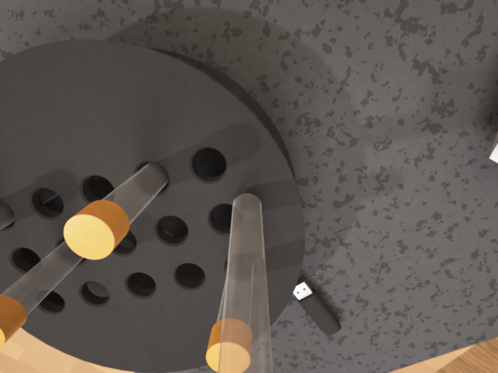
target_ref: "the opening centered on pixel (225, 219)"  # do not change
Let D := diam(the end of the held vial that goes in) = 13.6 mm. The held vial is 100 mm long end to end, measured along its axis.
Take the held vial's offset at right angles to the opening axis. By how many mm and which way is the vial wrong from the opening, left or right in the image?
8.4 mm right
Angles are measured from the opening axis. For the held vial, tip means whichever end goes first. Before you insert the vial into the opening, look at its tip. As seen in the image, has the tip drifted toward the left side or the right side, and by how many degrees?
The left side, 5 degrees
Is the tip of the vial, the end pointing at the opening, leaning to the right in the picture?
No
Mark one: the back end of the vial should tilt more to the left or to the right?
left
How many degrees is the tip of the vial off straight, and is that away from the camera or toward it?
6°, toward the camera
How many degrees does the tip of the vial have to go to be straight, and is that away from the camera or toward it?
6°, away from the camera
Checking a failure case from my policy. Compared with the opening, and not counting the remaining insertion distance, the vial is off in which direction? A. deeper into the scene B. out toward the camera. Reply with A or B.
B
